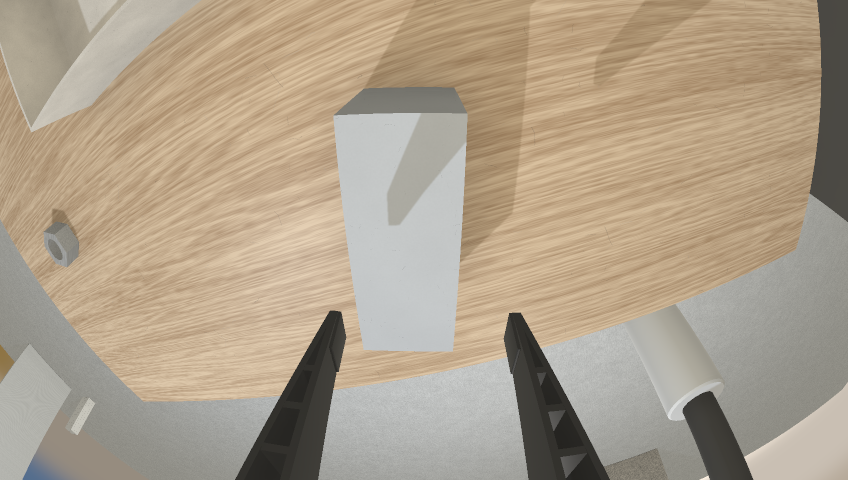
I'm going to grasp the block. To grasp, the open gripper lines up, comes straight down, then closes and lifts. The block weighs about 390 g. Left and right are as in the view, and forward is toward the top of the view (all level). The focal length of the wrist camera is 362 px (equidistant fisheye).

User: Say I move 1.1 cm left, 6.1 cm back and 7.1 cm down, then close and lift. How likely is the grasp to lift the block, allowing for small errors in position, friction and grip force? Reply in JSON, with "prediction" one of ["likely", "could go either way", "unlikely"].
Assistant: {"prediction": "could go either way"}

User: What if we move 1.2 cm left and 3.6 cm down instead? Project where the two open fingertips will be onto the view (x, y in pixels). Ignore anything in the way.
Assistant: (332, 267) and (466, 269)

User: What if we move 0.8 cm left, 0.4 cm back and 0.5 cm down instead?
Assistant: (328, 321) and (482, 324)

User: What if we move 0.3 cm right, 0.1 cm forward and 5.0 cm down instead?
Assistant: (369, 249) and (496, 250)

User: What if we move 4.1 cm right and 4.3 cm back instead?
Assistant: (447, 390) and (574, 383)
